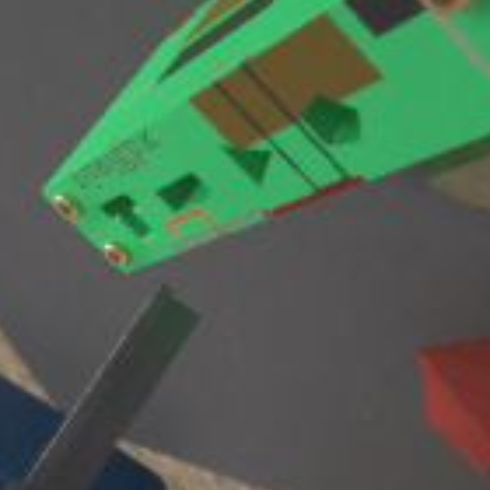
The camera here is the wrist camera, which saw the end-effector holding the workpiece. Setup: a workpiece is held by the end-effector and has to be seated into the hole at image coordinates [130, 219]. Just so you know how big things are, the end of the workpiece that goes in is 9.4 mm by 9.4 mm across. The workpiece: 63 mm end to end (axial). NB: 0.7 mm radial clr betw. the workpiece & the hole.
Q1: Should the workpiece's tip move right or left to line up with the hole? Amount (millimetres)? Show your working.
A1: Tip at x=177, y=304, hole at x=130, y=219
Gap along the axis ≈ 13.8 mm
Pushed straight in, it lands at x=215, y=251
Its miss has a component of 87.3 px right
Scale that way ≈ 5.19 px/mm
Offset = 87.3 / 5.19 = 16.8 mm
Answer: 16.8 mm left
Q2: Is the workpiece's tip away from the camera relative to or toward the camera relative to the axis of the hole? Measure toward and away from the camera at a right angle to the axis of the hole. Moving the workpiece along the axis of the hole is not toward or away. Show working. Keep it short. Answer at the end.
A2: Tip at x=177, y=304, hole at x=130, y=219
Gap along the axis ≈ 13.8 mm
Pushed straight in, it lands at x=215, y=251
Its miss has a component of 24.1 px toward the camera
Scale that way ≈ 2.63 px/mm
Offset = 24.1 / 2.63 = 9.2 mm
Answer: toward
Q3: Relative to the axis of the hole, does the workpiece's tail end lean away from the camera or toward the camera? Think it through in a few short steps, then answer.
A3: If it were straight, the workpiece would be seen about 63° from end-on
It's seen about 67° from end-on
Its tail end leans 67 - 63 = 4° away from the camera, so its tip points toward the camera
Answer: away
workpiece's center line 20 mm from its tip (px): x=119, y=391
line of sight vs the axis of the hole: 61°
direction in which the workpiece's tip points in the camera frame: [0.56, -0.78, 0.28]
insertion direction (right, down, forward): [0.57, -0.74, 0.35]
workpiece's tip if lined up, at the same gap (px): x=91, y=269
